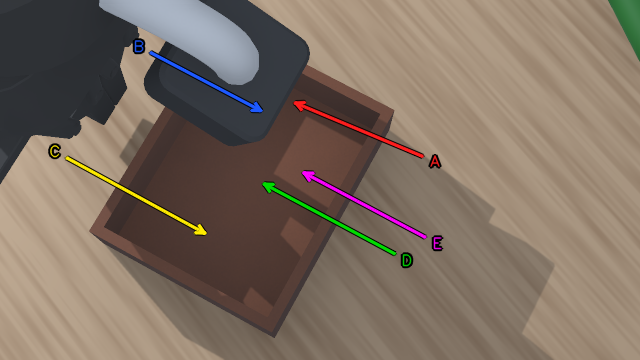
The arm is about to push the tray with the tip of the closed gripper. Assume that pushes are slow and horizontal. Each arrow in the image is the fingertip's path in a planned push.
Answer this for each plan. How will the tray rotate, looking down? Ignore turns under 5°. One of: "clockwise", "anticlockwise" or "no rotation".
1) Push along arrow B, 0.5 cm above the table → clockwise
